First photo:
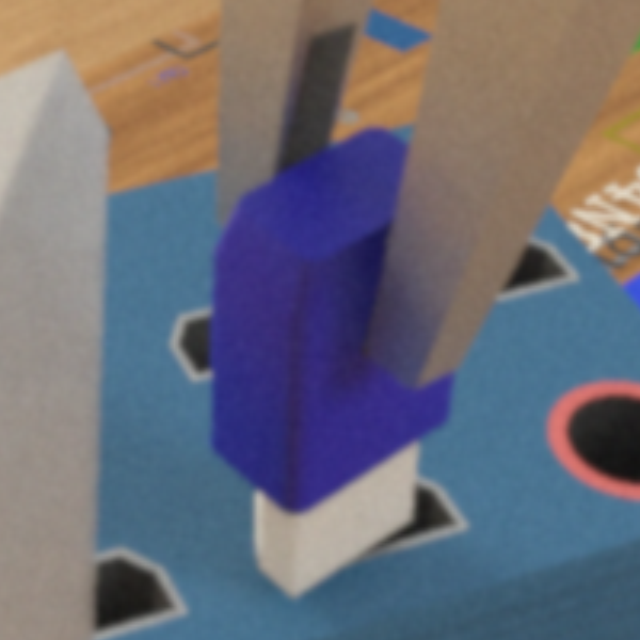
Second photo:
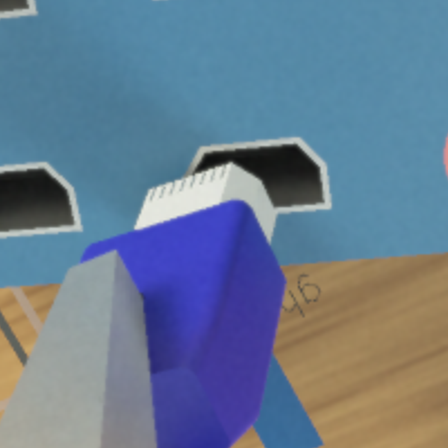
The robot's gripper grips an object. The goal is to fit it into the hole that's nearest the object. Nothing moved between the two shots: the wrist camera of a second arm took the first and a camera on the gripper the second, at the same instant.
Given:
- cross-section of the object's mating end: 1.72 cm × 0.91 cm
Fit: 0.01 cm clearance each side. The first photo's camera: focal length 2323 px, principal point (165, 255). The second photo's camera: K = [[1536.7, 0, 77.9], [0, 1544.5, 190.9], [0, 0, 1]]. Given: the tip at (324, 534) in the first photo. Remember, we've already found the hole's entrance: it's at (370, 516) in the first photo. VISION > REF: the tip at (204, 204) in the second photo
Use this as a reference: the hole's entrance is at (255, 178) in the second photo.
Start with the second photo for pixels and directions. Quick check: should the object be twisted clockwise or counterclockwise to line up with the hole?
clockwise
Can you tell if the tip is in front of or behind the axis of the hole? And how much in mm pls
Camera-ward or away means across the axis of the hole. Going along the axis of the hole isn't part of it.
4 mm behind
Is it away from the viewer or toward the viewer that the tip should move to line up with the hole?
toward
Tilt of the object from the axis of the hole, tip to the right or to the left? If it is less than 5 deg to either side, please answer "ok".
ok
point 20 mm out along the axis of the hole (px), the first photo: (392, 385)
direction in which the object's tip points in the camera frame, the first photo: [0.01, 0.74, 0.67]
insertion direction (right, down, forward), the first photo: [-0.06, 0.76, 0.65]
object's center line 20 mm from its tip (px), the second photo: (179, 283)
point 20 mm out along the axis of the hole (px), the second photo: (245, 255)
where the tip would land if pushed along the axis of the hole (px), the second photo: (205, 197)
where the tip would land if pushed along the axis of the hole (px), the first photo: (322, 546)
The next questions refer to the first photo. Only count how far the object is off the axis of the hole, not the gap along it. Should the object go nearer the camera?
No
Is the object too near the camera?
Yes
